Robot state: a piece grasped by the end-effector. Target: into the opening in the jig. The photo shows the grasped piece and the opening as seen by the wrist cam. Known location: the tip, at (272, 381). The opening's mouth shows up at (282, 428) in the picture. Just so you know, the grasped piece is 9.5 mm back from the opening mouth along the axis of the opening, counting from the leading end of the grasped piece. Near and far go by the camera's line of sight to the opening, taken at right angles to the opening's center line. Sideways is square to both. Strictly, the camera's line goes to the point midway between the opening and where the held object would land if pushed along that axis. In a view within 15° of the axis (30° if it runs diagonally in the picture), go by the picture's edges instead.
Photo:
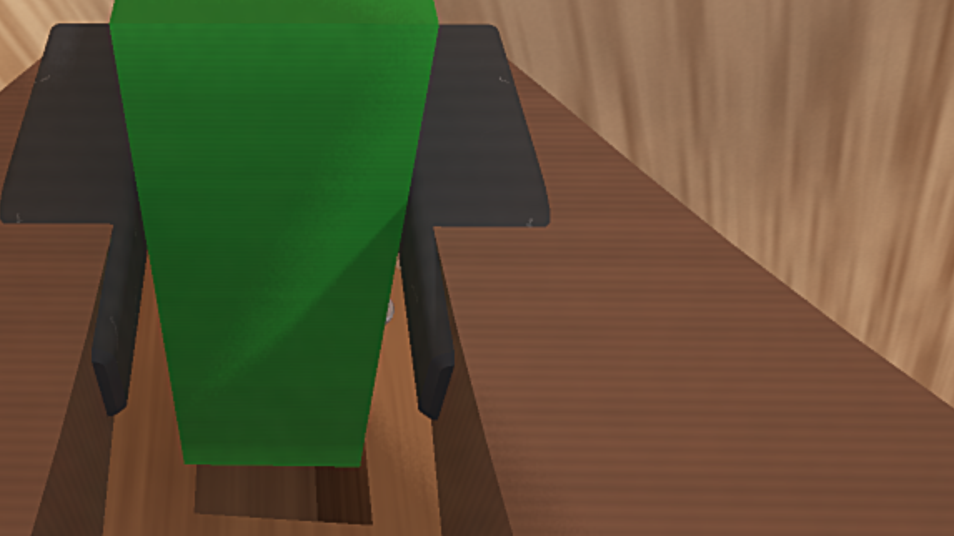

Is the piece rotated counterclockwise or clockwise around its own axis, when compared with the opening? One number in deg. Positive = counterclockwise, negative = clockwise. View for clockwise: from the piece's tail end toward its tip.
-0.9
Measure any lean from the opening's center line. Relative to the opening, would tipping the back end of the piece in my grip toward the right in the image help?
Yes
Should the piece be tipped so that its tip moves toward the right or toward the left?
Its tip should move toward the left.
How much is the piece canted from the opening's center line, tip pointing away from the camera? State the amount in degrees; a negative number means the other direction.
4.5
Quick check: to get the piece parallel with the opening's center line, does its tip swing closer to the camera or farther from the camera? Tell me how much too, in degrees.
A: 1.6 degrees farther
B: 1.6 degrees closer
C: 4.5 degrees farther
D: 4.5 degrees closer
D
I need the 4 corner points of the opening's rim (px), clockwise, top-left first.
(203, 342), (357, 356), (372, 525), (194, 513)
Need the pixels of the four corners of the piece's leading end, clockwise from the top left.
(196, 307), (348, 308), (359, 466), (184, 464)
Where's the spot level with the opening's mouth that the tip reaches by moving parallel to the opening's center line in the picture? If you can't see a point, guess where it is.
(256, 420)
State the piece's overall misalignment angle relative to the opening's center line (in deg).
10.7 degrees
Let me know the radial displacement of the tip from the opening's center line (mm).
3 mm
